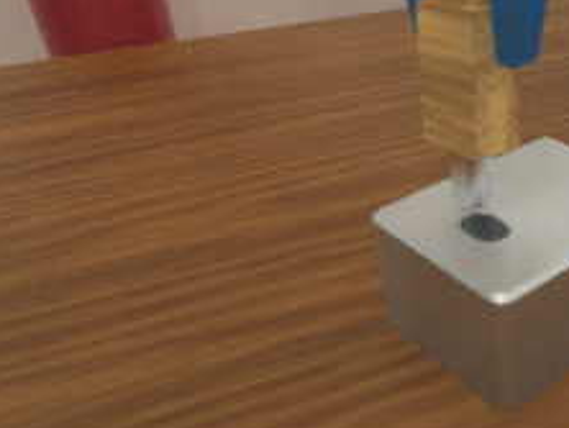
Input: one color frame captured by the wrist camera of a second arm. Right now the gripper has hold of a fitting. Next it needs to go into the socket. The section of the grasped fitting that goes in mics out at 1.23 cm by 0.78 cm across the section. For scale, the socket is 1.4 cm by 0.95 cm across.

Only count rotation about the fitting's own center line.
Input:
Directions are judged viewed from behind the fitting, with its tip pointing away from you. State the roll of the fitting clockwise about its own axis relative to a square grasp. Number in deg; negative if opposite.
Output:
0.1
